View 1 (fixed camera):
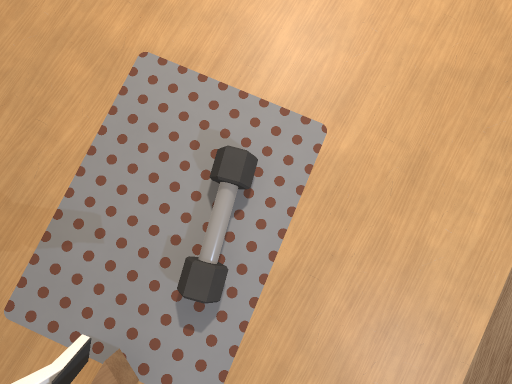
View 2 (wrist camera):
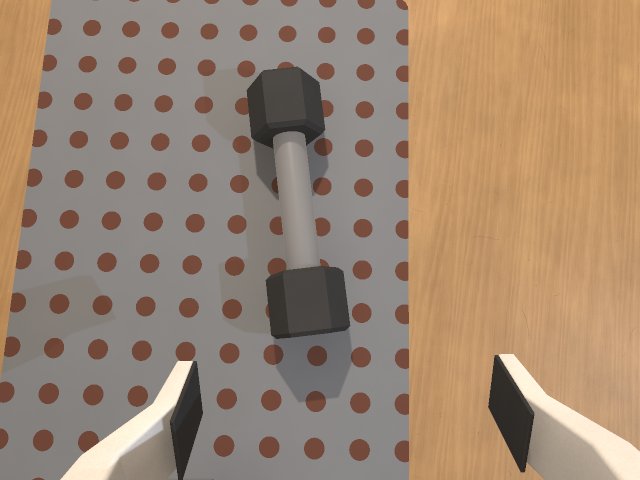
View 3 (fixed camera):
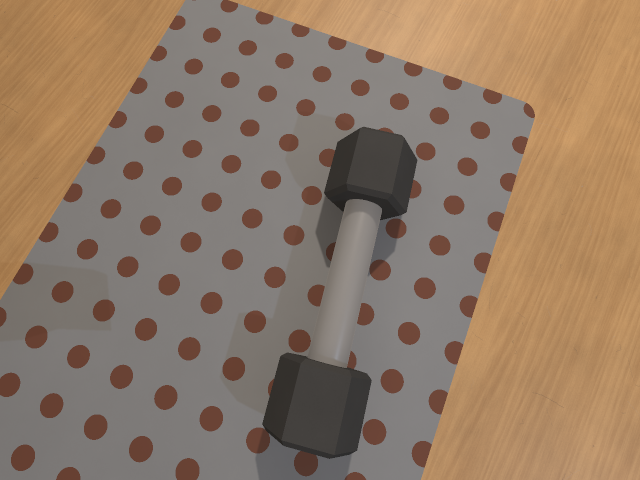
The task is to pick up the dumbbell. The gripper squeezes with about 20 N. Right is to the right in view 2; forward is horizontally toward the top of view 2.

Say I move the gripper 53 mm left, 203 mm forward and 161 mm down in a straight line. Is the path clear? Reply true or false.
true
